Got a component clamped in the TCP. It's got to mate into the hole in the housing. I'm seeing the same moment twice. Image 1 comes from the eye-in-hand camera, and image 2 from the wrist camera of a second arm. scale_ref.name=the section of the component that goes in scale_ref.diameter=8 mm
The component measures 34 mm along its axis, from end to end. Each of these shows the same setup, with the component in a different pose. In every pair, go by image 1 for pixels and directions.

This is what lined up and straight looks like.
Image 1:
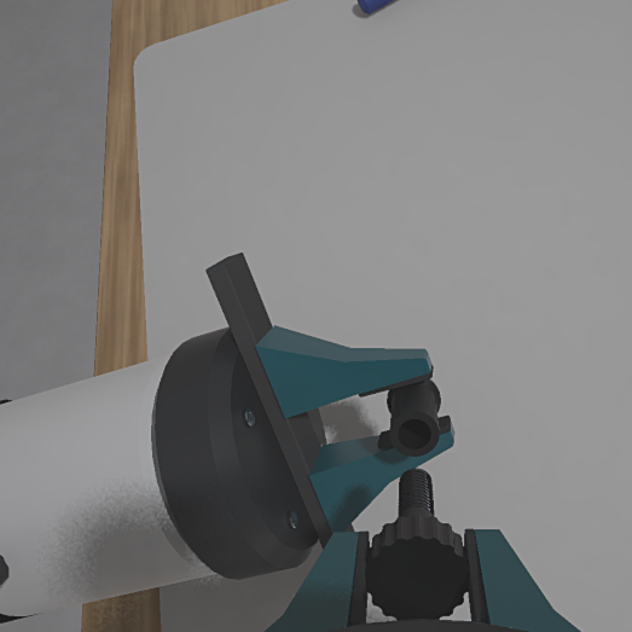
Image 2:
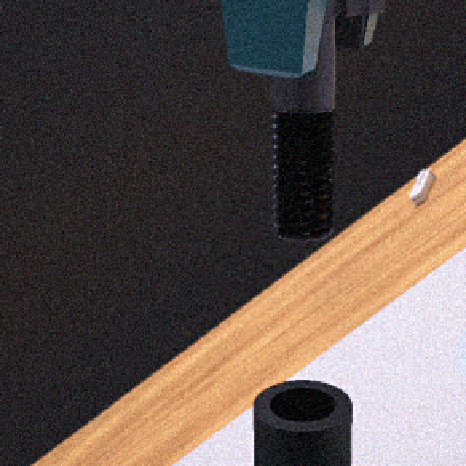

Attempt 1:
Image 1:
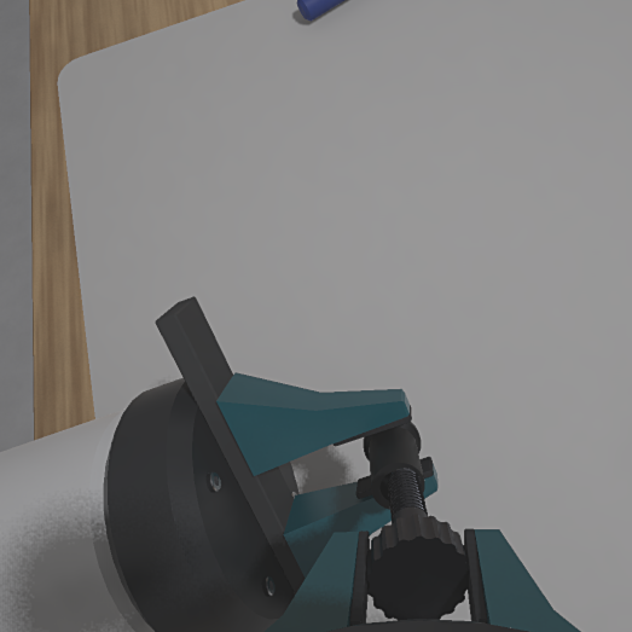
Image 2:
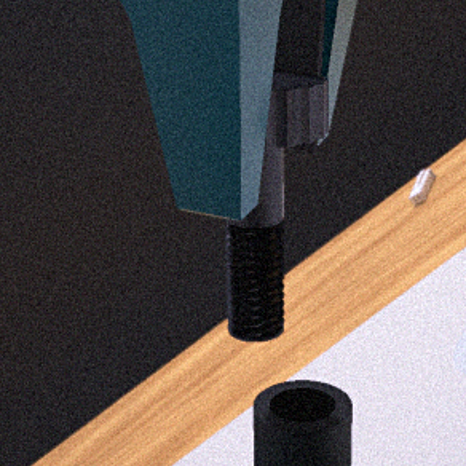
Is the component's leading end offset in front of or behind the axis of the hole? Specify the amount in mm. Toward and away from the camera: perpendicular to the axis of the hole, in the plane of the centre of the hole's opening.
in front, 6.8 mm
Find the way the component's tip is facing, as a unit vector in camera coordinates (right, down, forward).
[-0.09, -0.28, 0.96]

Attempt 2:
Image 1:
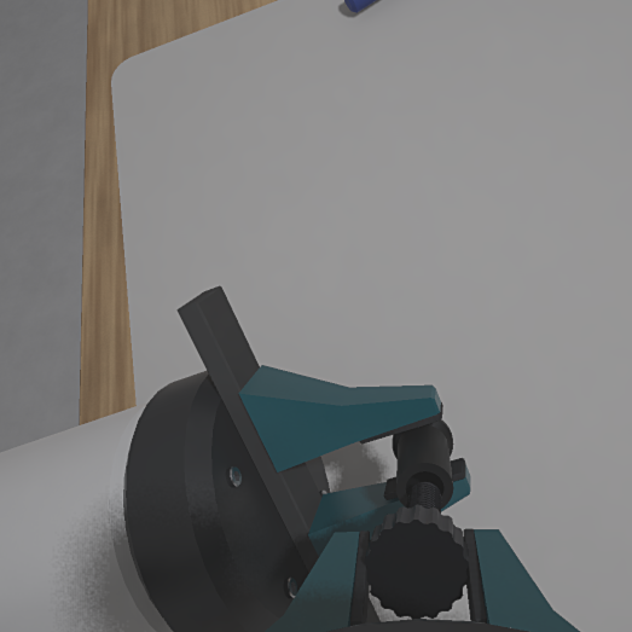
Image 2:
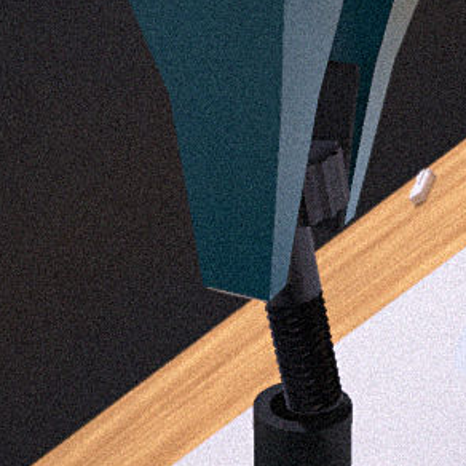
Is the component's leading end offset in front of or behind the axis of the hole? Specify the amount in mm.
behind, 1.8 mm
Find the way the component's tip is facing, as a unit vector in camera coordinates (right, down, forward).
[0.07, -0.10, 0.99]
